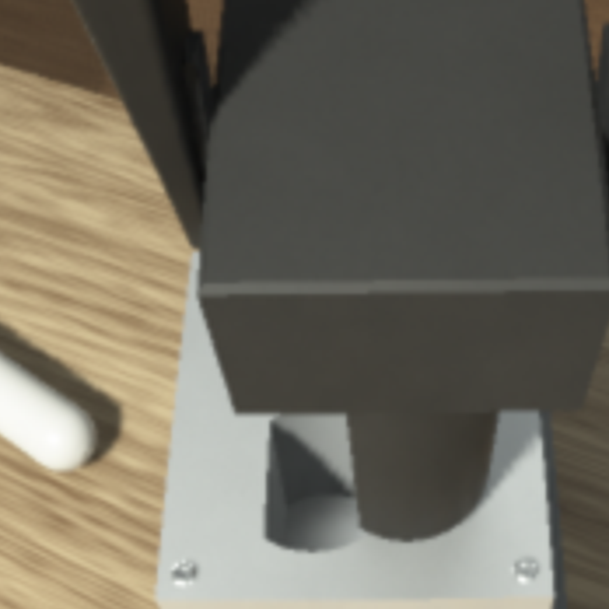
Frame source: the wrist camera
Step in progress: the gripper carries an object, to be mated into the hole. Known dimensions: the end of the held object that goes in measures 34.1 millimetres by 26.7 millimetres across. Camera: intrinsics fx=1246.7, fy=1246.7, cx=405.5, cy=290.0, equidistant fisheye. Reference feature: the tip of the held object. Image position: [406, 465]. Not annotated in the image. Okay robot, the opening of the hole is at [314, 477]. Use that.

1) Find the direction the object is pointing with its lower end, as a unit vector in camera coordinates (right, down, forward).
[0.00, 0.47, 0.88]

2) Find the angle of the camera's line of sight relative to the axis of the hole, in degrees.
29 degrees

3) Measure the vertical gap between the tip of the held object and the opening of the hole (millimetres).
4.3 mm

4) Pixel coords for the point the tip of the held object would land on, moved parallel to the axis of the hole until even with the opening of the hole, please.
[407, 475]

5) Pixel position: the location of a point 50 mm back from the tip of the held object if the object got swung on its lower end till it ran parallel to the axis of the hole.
[403, 321]

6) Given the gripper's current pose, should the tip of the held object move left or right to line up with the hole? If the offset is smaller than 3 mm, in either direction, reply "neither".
left

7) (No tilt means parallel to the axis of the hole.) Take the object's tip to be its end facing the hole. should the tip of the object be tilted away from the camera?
no

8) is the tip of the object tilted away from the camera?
yes
